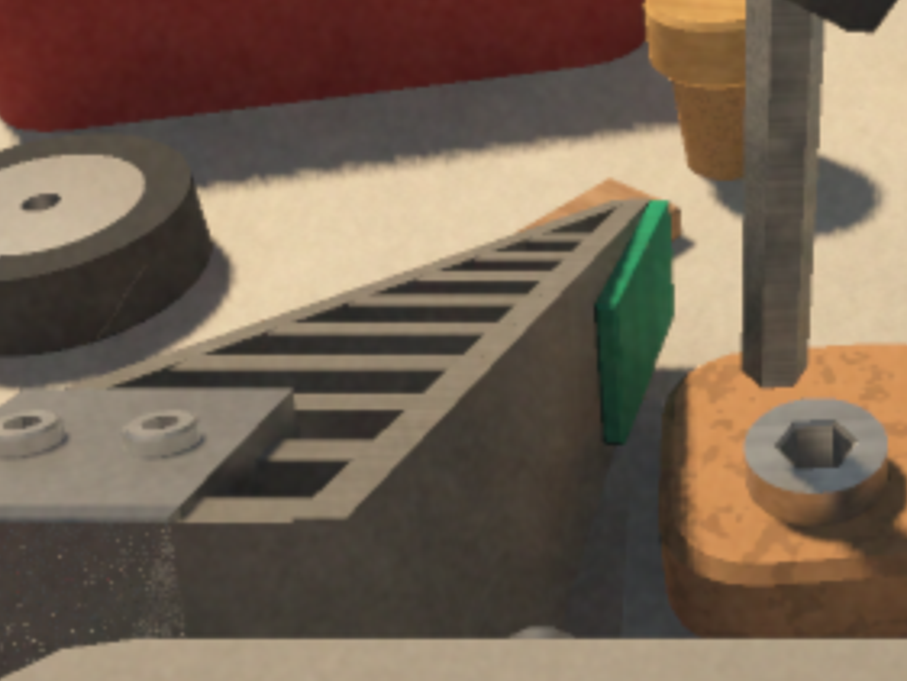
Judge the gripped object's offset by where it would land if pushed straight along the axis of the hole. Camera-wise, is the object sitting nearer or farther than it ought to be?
farther
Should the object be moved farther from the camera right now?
No
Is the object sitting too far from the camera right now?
Yes
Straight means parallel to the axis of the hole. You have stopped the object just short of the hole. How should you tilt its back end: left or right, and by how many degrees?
Left, 3.7°
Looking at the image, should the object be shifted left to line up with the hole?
No
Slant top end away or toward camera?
away
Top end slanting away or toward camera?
toward
